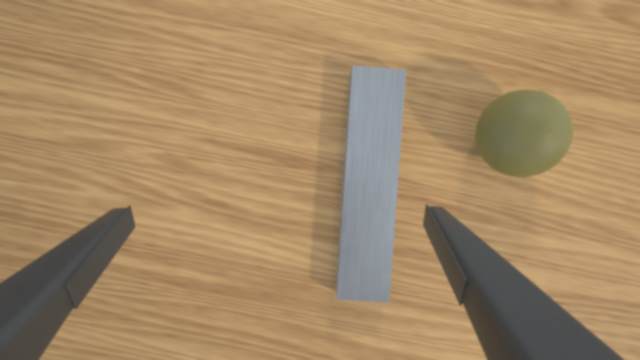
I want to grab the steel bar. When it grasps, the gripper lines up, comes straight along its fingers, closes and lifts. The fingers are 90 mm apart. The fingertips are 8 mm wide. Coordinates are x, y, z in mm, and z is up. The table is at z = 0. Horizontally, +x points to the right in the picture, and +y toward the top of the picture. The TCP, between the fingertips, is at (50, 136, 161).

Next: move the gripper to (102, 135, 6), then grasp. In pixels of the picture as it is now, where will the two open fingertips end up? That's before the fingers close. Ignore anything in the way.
(307, 190) and (434, 190)

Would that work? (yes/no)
yes

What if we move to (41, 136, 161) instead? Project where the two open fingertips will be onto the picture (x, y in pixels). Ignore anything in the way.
(105, 216) and (396, 214)

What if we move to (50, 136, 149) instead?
(150, 211) and (413, 210)

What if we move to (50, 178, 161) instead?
(131, 78) and (425, 79)
